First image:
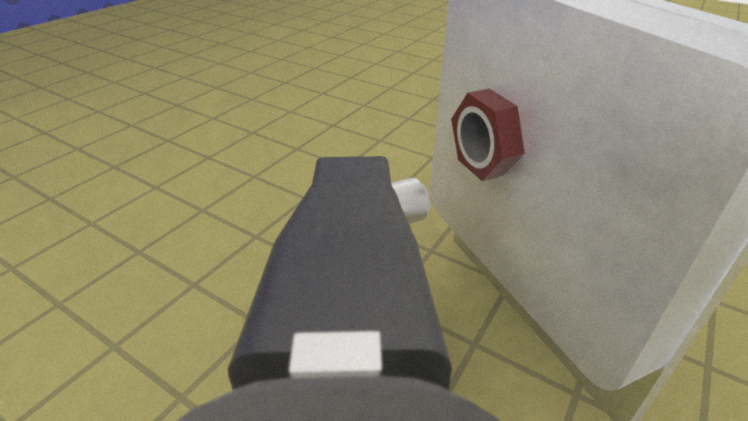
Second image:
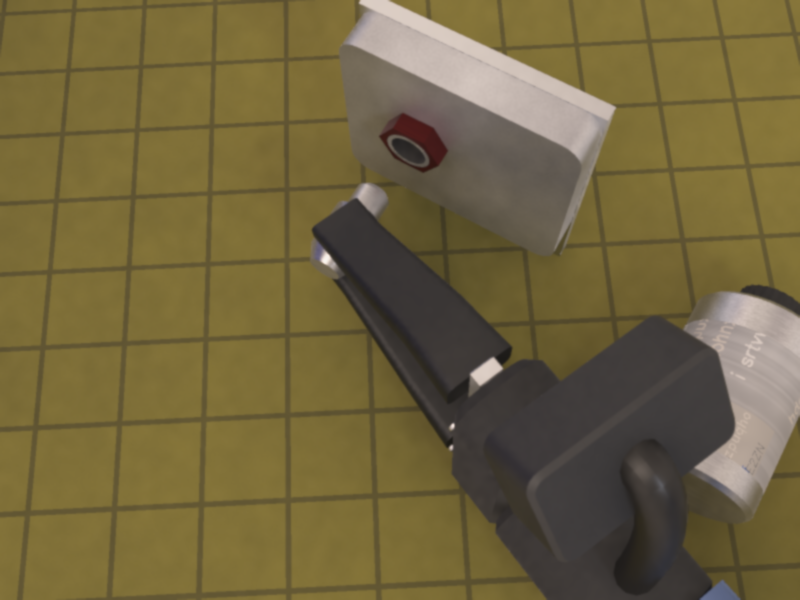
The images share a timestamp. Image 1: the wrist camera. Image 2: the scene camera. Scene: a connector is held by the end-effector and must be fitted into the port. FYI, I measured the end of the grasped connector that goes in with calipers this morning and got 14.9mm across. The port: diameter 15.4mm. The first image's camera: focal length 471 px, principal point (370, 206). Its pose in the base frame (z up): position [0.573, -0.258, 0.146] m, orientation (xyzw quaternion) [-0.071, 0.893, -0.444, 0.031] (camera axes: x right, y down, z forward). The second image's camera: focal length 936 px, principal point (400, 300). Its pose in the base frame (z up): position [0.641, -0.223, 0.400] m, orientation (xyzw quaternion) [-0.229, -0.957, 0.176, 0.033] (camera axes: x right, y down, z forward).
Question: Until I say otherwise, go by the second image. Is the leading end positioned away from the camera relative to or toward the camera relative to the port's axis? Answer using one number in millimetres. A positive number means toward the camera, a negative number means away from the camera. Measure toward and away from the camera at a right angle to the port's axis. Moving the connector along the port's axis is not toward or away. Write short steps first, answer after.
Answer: The second image: leading end at (376, 191), port at (408, 151)
The first image: leading end at (422, 197), port at (474, 137)
Let g be the gap along the axis, d the offset away from the second image's camera, and s the offset to the right in the second image
s ≈ -2.0 mm
In the second image it looks 21.0 mm out along the axis: 0.91 g + 0.42 d = 21.0
In the first image it looks 15.8 mm across the axis (down is positive): 0.63 d + 0.77 s = 15.8
Solving: g = 10.4 mm, d = 27.5 mm
So: -27.5
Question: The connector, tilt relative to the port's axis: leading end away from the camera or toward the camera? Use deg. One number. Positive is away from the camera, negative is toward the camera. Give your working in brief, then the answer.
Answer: If it were straight, the connector would be seen about 68° from end-on
It's seen about 68° from end-on
Its tail end leans 68 - 68 = 0°
So: 0
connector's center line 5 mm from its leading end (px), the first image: (409, 200)
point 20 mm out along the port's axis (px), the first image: (416, 151)
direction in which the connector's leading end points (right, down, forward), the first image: [0.91, -0.23, 0.33]
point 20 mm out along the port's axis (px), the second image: (382, 190)
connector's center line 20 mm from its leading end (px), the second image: (351, 228)
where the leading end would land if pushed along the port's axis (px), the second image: (388, 171)
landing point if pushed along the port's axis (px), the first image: (448, 190)
